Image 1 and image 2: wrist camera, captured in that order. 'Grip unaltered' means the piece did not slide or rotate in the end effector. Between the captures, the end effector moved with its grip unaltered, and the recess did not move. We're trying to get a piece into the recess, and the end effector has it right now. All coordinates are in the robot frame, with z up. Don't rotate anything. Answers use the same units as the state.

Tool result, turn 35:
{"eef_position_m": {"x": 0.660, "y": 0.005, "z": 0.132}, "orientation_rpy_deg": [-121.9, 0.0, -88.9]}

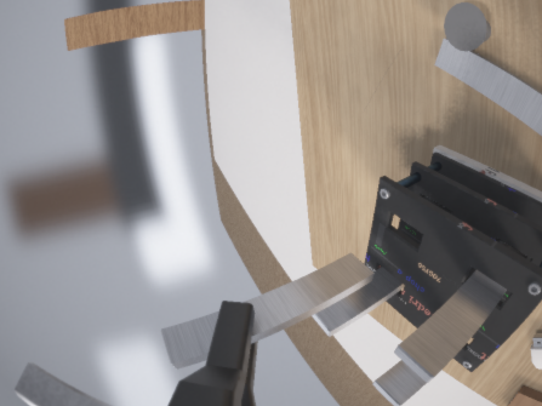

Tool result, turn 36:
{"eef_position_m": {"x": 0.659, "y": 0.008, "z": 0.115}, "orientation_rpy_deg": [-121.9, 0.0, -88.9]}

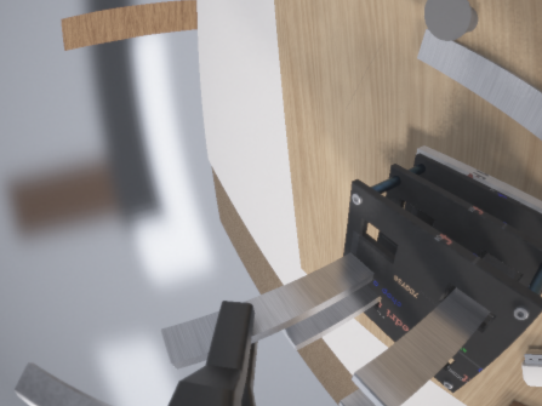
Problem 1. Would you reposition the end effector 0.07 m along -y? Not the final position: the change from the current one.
{"x": 0.000, "y": -0.070, "z": 0.000}
